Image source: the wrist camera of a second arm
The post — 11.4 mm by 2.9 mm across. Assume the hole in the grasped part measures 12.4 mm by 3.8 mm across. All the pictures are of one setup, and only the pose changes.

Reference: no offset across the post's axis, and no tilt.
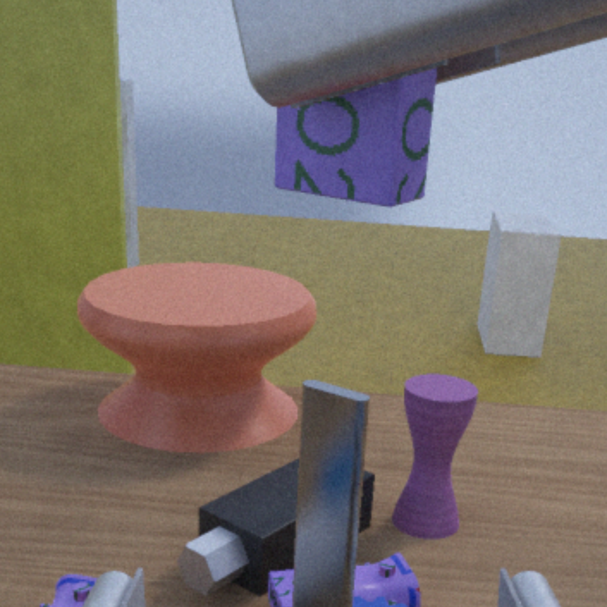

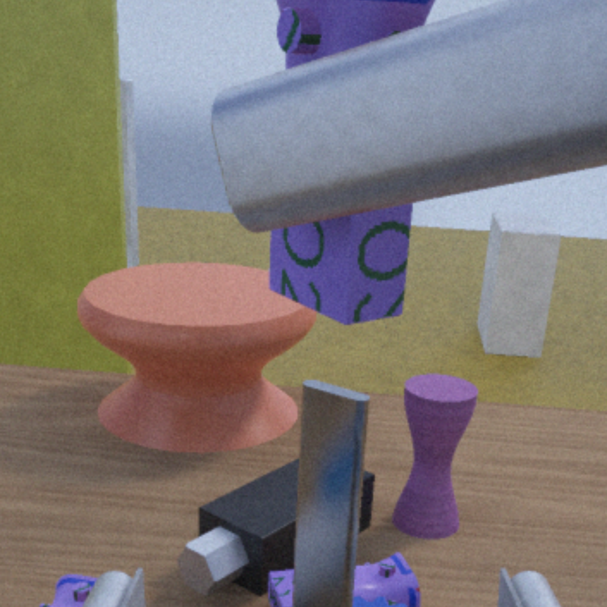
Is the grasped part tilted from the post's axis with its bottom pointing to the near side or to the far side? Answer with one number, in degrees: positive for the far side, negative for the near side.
0
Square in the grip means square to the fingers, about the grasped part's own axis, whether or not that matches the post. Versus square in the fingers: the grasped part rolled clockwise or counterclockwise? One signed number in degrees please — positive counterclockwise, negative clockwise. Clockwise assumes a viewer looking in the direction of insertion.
-22
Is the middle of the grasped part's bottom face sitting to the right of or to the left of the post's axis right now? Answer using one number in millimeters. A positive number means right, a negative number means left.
-1.2
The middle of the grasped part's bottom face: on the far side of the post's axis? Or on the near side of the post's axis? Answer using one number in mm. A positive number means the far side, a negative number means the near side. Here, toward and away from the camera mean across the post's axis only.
-4.7
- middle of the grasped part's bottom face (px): [333, 302]
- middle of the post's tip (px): [335, 390]
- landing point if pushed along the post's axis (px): [327, 401]
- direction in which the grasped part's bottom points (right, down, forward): [-0.05, 0.91, 0.42]
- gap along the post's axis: 15.1 mm

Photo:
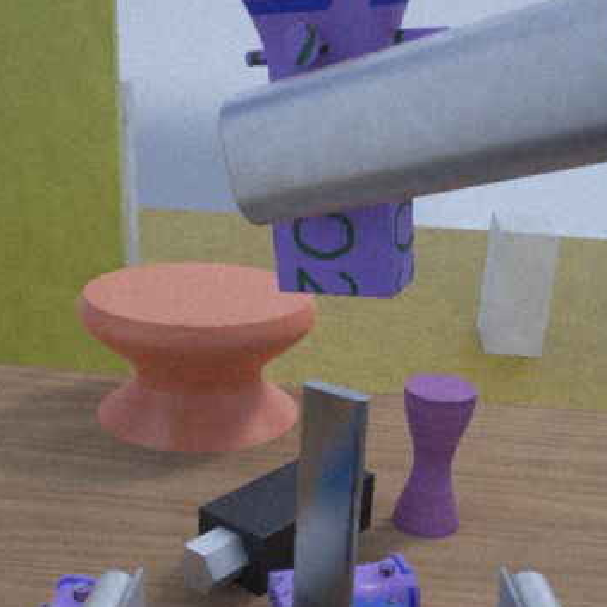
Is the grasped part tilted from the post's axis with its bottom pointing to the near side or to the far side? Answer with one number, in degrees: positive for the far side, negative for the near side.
2
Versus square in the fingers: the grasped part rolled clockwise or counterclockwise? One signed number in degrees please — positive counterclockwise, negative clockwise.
9
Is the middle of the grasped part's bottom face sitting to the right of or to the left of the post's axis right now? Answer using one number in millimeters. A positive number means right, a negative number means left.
0.6
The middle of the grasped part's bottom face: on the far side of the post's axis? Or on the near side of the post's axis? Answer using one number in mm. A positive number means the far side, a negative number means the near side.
6.5
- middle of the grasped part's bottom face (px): [346, 285]
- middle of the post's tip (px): [335, 390]
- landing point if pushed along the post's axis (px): [340, 375]
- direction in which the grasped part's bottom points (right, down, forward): [0.08, 0.89, 0.45]
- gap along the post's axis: 14.6 mm

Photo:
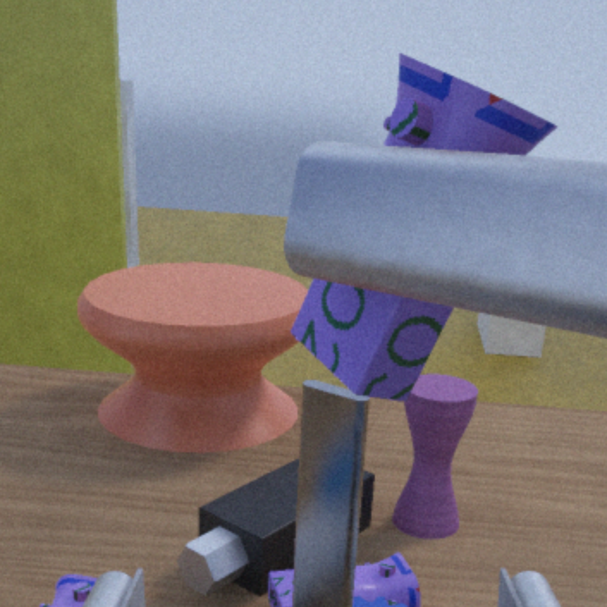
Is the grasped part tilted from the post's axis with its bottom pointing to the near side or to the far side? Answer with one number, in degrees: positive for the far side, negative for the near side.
-2
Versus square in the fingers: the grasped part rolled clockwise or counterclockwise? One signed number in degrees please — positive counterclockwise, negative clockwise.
-11
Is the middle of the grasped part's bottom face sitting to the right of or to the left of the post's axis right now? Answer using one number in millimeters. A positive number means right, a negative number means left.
1.3
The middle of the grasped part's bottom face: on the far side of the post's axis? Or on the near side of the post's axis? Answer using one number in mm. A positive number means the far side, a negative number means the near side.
-4.0
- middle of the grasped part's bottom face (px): [346, 366]
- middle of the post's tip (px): [335, 390]
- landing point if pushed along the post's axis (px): [344, 400]
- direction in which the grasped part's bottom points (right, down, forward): [-0.40, 0.84, 0.37]
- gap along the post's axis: 5.4 mm

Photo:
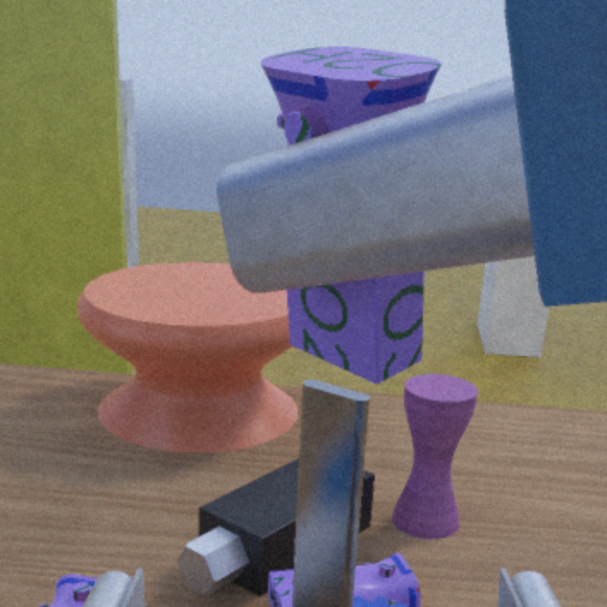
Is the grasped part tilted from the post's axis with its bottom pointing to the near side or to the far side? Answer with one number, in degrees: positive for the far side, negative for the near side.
8
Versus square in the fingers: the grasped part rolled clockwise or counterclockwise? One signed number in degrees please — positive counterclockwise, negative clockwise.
0
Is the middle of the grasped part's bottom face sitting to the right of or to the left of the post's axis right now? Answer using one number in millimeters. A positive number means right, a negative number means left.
2.4
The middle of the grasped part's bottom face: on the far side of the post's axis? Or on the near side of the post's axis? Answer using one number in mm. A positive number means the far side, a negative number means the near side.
1.3
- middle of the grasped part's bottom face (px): [354, 352]
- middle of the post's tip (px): [335, 390]
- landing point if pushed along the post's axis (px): [352, 388]
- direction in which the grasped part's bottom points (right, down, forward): [0.04, 0.84, 0.54]
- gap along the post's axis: 5.7 mm

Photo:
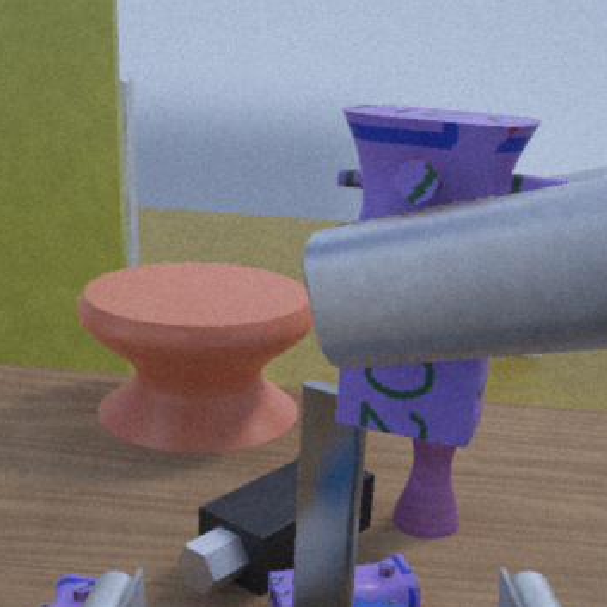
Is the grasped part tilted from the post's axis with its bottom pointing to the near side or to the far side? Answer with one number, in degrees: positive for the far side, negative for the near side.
0
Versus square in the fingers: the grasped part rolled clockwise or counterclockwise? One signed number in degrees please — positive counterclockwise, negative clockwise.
13
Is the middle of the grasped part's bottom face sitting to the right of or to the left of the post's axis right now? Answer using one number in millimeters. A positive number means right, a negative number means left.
11.0
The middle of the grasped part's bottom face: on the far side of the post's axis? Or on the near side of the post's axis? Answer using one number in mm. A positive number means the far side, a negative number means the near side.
-10.3
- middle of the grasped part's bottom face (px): [408, 422]
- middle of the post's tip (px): [335, 390]
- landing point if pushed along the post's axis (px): [408, 423]
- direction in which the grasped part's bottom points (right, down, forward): [-0.05, 0.91, 0.42]
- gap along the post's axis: 0.1 mm

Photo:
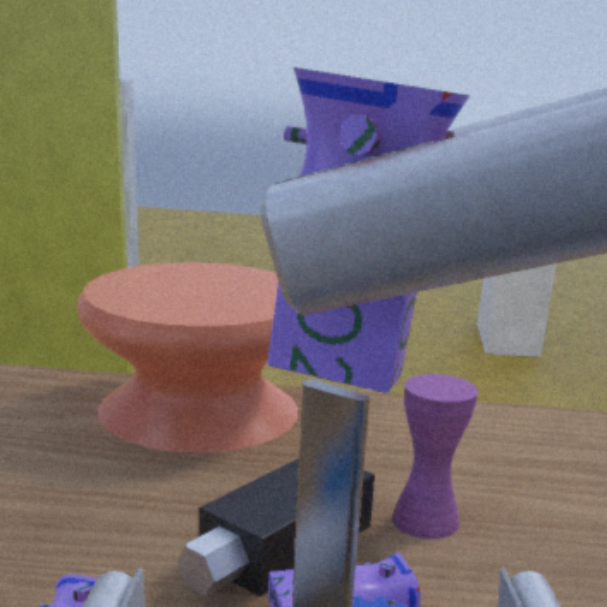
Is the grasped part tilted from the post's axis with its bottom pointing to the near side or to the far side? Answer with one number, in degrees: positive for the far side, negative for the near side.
-3
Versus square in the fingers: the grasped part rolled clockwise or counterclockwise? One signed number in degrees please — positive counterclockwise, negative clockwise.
0
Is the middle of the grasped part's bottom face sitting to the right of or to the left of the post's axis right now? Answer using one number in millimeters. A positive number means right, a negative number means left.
-0.3
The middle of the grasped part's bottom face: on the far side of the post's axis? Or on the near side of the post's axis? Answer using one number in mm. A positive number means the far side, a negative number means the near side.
0.1
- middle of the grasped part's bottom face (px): [335, 371]
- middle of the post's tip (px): [335, 390]
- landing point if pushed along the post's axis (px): [333, 389]
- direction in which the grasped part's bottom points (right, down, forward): [-0.15, 0.92, 0.37]
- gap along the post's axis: 3.0 mm

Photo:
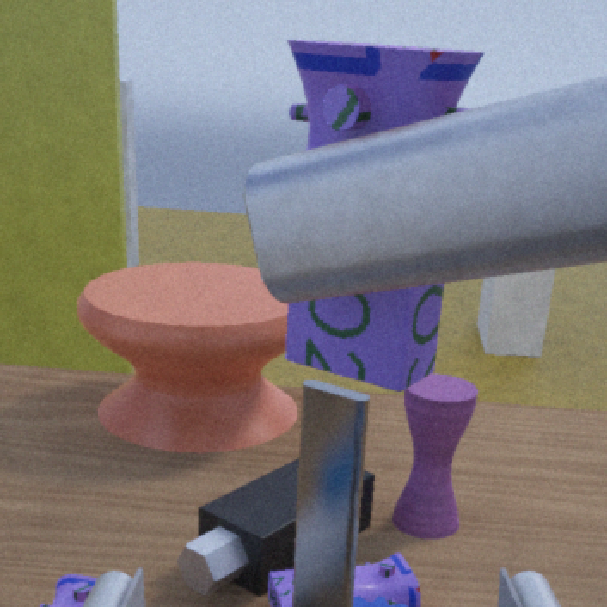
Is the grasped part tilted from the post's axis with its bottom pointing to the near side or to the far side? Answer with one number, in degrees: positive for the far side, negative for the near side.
0
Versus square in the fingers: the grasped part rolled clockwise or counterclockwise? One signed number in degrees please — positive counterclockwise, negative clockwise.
0
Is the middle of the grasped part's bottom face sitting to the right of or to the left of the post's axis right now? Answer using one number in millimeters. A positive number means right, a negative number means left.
3.2
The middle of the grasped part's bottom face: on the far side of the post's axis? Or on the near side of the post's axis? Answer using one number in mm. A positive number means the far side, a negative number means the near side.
-8.7
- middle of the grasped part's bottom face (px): [359, 366]
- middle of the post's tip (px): [335, 390]
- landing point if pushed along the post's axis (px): [355, 414]
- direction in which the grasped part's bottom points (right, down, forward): [-0.06, 0.91, 0.42]
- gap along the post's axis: 7.3 mm
